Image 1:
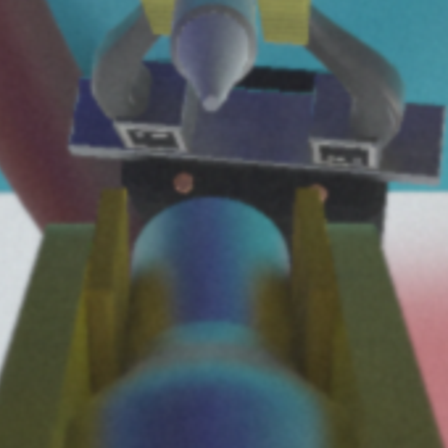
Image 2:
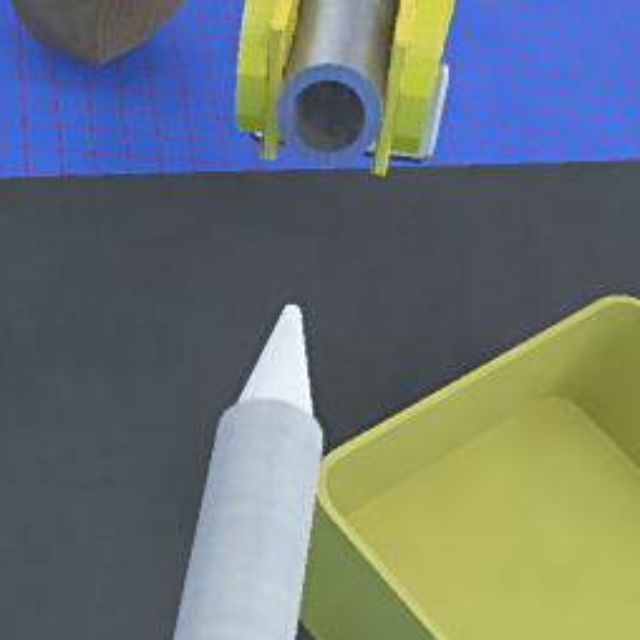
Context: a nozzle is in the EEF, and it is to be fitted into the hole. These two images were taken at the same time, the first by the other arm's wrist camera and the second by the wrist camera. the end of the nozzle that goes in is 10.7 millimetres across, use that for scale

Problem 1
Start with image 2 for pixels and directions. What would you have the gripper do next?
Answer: It's lined up and straight, so slide it straight in.
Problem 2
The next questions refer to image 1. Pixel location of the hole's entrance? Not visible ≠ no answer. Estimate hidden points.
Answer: (210, 266)
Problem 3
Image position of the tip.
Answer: (211, 103)
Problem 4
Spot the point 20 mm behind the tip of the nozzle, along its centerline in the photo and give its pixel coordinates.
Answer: (213, 51)
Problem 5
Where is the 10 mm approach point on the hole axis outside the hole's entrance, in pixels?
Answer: (210, 219)
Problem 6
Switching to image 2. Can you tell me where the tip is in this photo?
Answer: (292, 311)
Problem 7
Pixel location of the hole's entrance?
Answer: (328, 117)
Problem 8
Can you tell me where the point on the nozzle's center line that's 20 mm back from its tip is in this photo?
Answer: (272, 423)
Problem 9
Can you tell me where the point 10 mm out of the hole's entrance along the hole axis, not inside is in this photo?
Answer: (320, 159)
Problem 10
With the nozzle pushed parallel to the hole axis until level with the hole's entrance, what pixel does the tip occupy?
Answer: (329, 117)
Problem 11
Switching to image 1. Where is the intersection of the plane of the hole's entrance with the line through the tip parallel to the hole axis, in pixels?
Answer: (212, 267)
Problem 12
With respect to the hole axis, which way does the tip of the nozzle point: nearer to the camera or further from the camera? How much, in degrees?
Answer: 1° nearer
